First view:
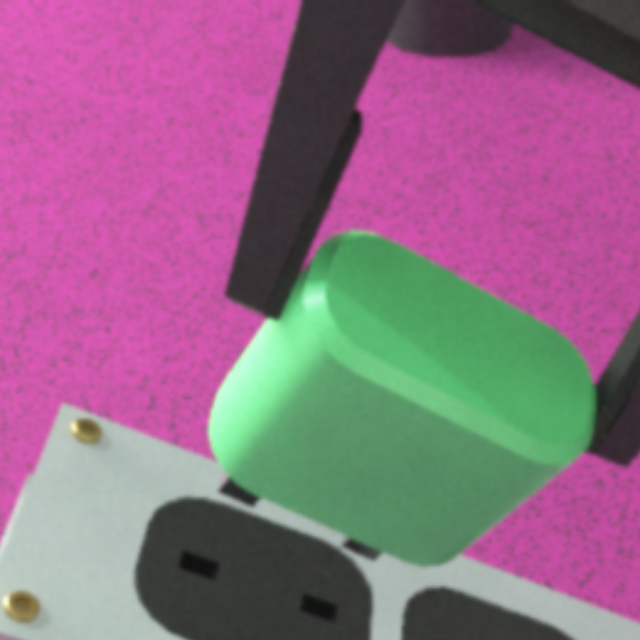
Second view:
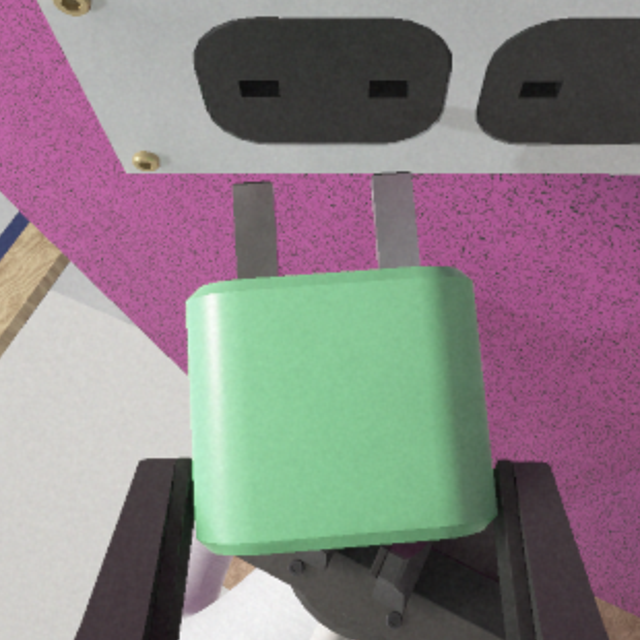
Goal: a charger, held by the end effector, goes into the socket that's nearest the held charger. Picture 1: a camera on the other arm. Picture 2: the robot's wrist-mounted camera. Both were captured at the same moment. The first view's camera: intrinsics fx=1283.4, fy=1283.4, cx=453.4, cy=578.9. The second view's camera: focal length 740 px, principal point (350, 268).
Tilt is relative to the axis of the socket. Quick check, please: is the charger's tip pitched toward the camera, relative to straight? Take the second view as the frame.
Yes
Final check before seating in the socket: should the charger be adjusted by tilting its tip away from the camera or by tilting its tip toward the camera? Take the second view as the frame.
It should be adjusted by tilting its tip 15° away from the camera.
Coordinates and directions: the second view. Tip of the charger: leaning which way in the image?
Left
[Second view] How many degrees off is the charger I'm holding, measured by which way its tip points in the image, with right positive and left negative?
-5°
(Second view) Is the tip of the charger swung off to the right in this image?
No.
